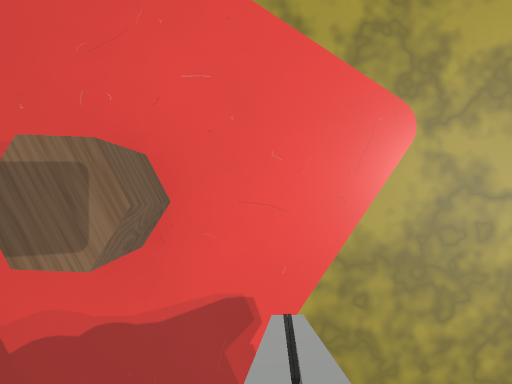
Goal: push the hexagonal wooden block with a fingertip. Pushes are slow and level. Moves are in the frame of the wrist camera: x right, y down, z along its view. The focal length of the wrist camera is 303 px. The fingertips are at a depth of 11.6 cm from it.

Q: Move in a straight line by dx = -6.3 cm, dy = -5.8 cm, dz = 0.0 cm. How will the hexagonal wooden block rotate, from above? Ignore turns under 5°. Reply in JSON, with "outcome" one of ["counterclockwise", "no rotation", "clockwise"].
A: {"outcome": "counterclockwise"}

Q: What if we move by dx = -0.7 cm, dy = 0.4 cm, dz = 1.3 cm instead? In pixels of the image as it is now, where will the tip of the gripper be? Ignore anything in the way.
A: (267, 320)
